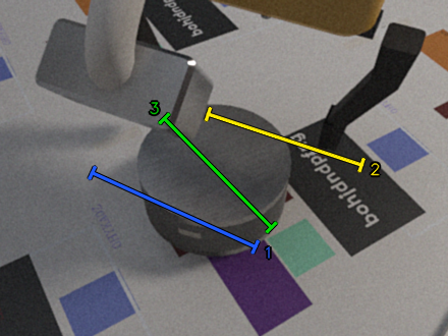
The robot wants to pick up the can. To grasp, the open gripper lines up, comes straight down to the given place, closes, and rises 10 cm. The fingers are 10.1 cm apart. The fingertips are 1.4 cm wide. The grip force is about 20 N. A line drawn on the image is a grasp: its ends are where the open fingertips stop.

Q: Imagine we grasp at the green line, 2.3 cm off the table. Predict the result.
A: It's held firmly, and lifts cleanly.
